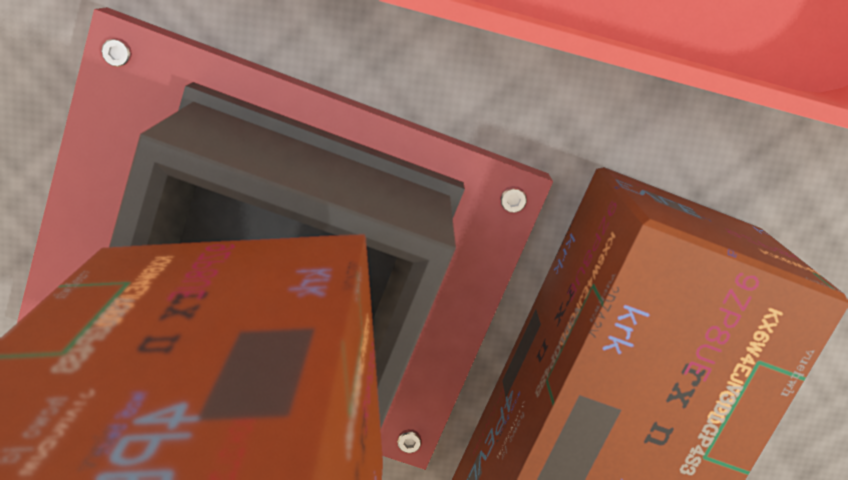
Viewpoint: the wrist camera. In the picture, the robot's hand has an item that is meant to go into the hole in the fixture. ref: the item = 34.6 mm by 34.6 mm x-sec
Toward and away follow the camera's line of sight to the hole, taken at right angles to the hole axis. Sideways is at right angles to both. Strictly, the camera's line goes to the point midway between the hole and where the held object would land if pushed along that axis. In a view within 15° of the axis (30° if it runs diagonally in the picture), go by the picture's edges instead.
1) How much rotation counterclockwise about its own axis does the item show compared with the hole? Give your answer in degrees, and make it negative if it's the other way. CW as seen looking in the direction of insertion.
24
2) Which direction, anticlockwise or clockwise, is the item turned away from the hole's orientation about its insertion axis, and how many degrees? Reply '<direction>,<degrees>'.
anticlockwise,24
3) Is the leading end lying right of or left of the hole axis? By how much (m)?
right, 0.0010 m
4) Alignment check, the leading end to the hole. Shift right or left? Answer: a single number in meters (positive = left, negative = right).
0.0010
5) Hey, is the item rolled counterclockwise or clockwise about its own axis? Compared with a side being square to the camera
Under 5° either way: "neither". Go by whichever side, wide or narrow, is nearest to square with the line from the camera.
counterclockwise
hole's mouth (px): (252, 334)
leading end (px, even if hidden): (250, 357)
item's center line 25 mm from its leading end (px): (205, 460)
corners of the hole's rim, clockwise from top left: (163, 177), (413, 266), (330, 473), (99, 399)
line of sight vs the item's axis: 29°
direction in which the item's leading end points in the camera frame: [0.00, -0.32, 0.95]
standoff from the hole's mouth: 0.0072 m
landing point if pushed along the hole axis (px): (259, 335)
